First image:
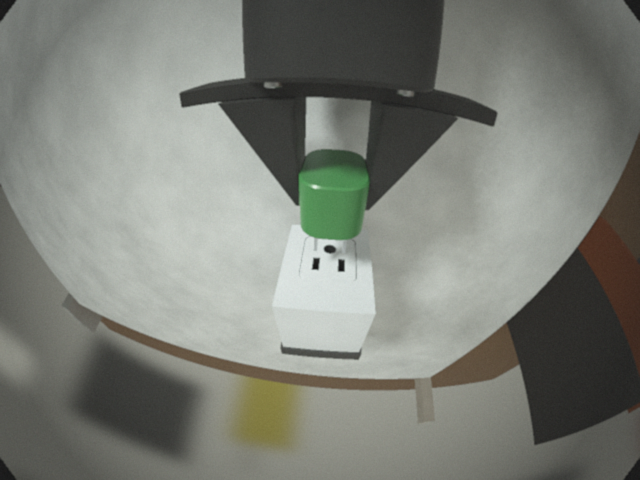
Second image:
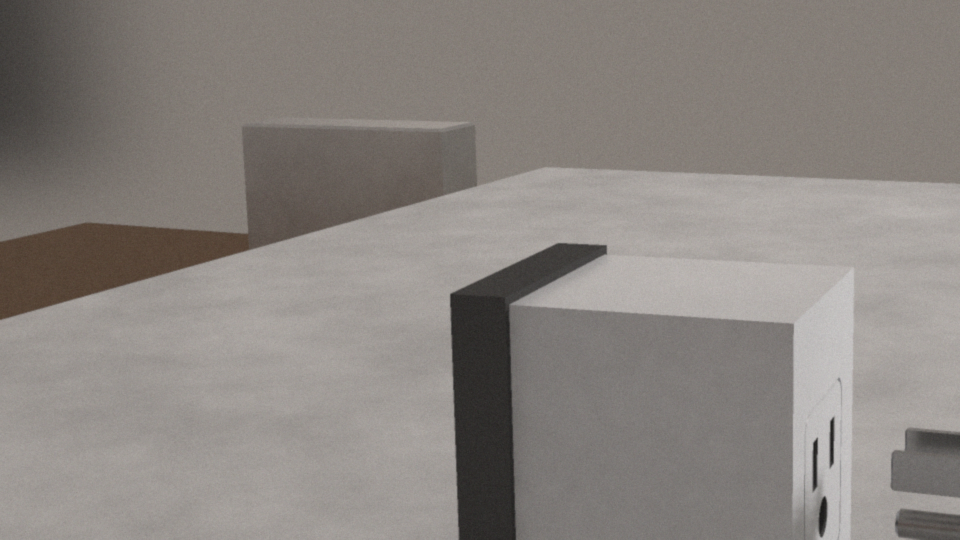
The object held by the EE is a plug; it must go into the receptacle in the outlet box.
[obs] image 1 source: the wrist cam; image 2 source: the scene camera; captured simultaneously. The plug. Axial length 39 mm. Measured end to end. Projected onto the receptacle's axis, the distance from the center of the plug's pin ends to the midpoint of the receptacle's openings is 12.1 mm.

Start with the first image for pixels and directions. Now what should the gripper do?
It's lined up and straight, so push it straight in.
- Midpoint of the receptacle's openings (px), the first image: [329, 257]
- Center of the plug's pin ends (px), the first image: [330, 240]
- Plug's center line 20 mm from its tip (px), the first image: [332, 205]
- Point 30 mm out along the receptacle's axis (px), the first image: [332, 209]
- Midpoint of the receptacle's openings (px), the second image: [823, 483]
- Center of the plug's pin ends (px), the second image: [897, 488]
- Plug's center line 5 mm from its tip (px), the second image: [929, 491]
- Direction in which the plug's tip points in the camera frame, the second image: [-0.91, -0.05, 0.41]
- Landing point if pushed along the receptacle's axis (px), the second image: [823, 480]
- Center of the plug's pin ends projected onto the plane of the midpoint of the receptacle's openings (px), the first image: [329, 257]
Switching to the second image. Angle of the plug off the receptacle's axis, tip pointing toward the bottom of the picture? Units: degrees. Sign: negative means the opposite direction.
-0.1
